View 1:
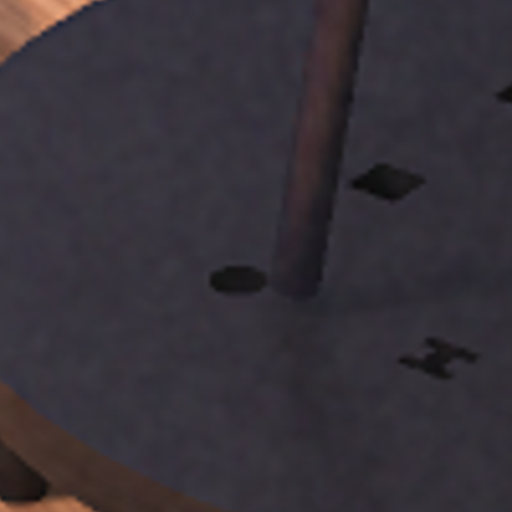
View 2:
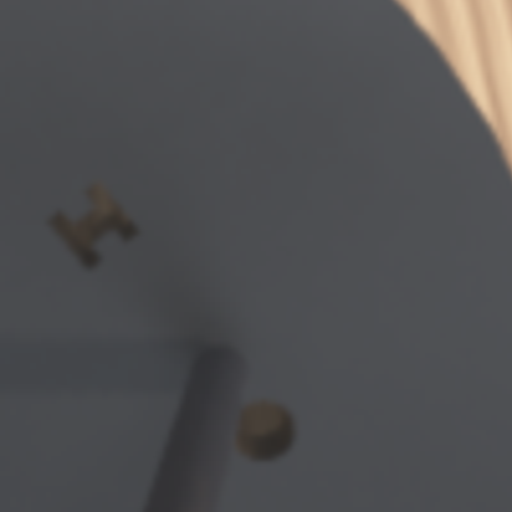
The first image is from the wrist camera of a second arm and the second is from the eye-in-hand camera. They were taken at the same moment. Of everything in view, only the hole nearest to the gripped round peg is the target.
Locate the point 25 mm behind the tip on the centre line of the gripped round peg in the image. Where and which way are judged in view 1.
[339, 14]
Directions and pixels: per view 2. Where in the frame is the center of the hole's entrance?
[263, 431]
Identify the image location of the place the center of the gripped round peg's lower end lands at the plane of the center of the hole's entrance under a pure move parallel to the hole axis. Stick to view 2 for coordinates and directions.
[218, 365]
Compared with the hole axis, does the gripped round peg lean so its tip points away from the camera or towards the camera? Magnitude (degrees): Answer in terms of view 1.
towards, 1.4°
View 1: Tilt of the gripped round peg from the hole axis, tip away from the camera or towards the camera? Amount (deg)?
towards, 1.4°
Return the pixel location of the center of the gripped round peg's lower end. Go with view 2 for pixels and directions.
[220, 373]
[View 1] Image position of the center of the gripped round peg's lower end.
[294, 285]
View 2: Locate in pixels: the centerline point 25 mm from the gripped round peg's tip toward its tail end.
[187, 489]
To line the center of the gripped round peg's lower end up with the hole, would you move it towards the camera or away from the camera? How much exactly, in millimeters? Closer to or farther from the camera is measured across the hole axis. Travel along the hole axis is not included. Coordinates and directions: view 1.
away, 4 mm
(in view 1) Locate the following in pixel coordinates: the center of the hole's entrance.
[238, 280]
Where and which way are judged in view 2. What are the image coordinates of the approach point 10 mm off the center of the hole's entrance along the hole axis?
[274, 477]
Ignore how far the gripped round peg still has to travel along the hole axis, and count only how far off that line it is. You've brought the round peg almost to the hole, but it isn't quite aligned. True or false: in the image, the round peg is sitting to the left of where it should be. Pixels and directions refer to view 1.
False
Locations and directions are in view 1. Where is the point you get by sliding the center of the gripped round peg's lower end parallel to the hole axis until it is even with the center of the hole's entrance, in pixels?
[293, 307]
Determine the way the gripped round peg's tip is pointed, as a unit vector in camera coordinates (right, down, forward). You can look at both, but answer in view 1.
[-0.12, 0.83, 0.54]
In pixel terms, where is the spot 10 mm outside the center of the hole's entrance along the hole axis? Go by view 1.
[238, 176]
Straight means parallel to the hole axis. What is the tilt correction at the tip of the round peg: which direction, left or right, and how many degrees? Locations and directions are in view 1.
Right, 8.0°
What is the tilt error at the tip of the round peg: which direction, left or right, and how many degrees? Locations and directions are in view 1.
Left, 8.0°
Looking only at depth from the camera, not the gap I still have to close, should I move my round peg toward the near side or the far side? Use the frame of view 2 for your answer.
Toward the far side.
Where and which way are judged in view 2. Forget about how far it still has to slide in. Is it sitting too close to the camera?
Yes
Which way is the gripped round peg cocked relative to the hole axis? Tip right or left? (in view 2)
right
